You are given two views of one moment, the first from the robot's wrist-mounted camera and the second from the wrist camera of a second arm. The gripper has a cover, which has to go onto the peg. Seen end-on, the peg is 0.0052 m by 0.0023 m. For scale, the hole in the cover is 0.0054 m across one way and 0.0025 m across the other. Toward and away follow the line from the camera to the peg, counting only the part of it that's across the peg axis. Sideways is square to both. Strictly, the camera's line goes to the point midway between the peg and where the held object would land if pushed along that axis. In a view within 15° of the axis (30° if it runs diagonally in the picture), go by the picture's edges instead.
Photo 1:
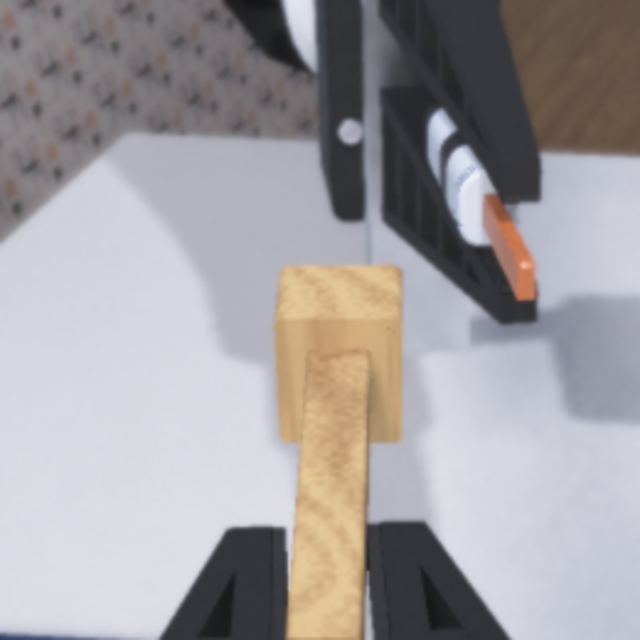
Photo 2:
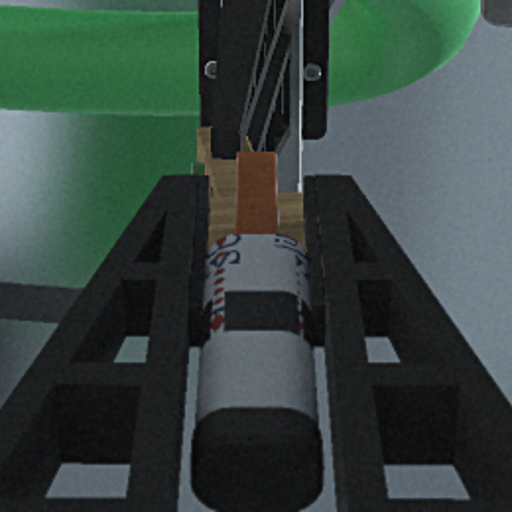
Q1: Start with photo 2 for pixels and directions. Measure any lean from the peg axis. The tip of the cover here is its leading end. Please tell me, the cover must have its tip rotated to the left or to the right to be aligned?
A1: To the left.

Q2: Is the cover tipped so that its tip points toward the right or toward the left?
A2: Its tip points toward the right.

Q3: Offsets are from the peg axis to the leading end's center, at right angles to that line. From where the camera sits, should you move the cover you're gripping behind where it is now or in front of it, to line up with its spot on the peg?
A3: In front

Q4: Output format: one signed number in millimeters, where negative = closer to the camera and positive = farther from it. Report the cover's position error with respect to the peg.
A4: 24.0

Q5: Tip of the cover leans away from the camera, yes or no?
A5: No

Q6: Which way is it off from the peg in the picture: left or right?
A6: Right

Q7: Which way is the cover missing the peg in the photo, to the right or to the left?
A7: It's missing it to the right.

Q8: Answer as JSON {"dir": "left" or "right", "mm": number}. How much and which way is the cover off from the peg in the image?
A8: {"dir": "right", "mm": 0.9}
